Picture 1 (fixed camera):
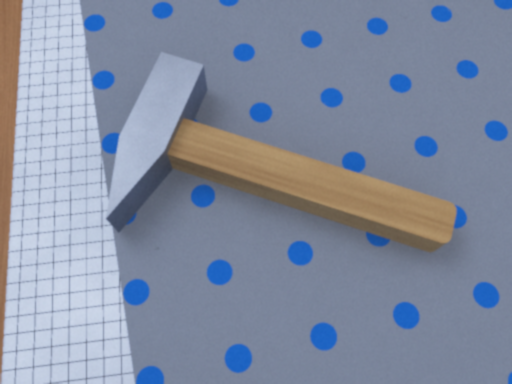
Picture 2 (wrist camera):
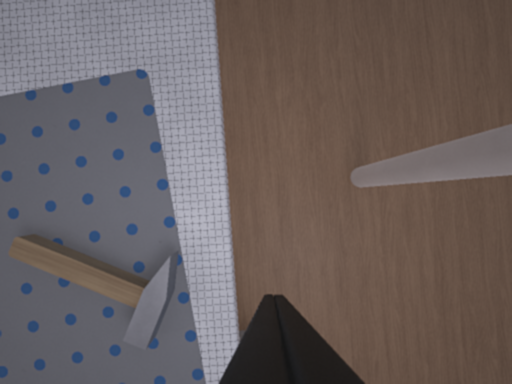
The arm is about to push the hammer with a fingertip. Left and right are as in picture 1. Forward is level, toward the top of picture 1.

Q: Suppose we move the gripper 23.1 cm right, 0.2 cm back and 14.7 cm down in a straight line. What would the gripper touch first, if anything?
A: Nothing
